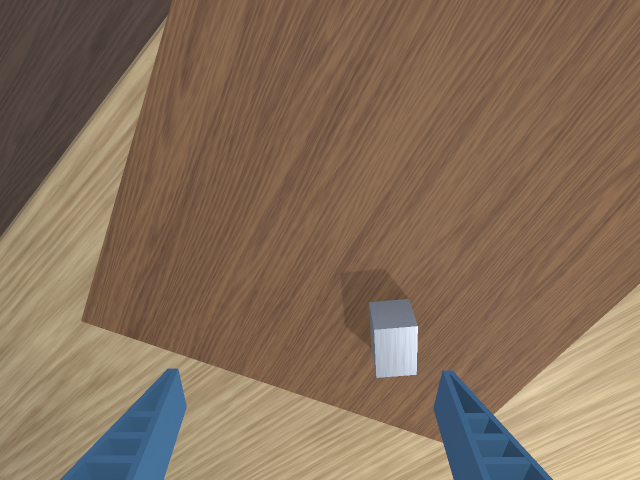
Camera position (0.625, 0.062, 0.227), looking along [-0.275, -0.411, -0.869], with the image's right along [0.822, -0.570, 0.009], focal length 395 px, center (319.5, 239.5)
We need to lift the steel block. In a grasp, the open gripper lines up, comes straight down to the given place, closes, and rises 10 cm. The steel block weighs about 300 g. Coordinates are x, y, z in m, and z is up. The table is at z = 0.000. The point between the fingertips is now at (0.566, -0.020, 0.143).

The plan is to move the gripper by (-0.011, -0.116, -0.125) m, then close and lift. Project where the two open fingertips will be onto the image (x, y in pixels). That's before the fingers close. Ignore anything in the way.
(338, 341) and (448, 342)

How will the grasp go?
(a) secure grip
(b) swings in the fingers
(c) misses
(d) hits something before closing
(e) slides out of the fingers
a
